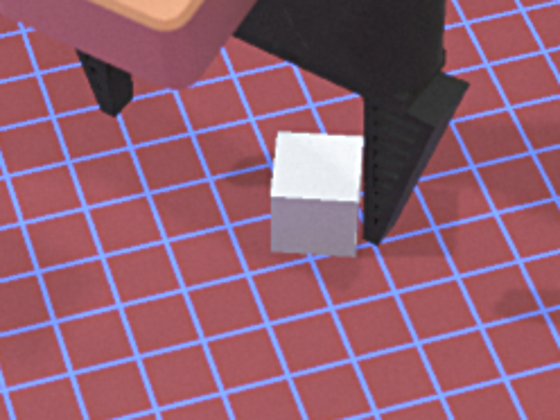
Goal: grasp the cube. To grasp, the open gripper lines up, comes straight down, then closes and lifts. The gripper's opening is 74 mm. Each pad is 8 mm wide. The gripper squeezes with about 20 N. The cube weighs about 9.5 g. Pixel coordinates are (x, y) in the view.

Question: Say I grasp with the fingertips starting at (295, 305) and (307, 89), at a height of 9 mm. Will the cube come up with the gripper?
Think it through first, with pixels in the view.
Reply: Way in: clear.
The fingers overlap it by 13 mm from their tips.
Width at the pads: 21 mm
Once gripped, the pads press on it head-on.
Weight: about 9.5 g
Center of mass: (316, 194), 4 mm horizontally from the middle of where it's gripped
The pads can hold that.
Answer: Yes
